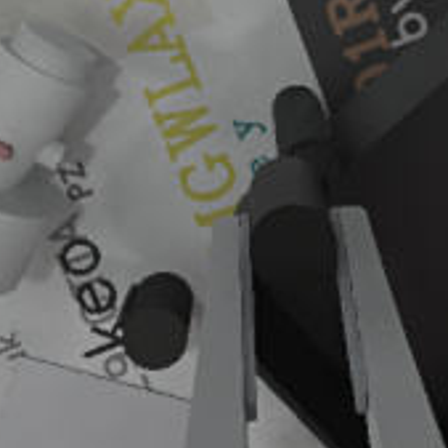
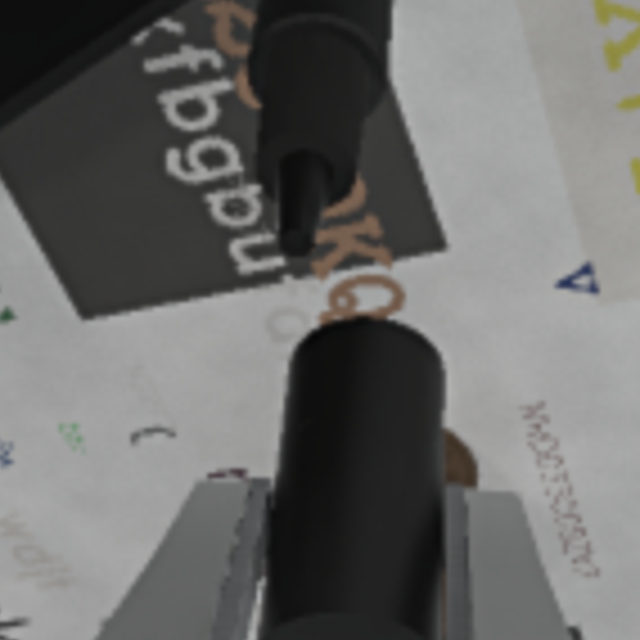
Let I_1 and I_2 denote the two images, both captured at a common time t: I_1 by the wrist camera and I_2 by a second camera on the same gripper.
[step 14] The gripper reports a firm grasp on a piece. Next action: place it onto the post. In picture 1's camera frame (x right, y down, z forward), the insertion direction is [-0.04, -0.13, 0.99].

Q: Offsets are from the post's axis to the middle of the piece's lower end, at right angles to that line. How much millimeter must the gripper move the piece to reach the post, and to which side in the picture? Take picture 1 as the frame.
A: 6.4 mm to the right
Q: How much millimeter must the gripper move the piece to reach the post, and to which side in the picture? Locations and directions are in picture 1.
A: 6.4 mm to the right
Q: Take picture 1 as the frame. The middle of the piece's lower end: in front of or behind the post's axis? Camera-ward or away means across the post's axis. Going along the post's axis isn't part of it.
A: in front
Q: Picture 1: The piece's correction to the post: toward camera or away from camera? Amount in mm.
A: Away from camera, 6.7 mm.
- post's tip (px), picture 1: (320, 202)
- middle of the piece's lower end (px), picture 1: (285, 192)
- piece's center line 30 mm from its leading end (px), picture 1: (292, 243)
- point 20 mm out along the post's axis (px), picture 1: (328, 233)
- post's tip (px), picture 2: (296, 244)
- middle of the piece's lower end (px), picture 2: (366, 371)
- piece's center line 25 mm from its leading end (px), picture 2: (352, 592)
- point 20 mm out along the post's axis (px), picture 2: (277, 396)
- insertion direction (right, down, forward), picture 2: [0.05, -0.68, 0.73]
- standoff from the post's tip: 10.7 mm
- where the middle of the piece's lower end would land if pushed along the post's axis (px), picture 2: (372, 292)
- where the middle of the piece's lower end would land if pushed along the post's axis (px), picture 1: (283, 177)
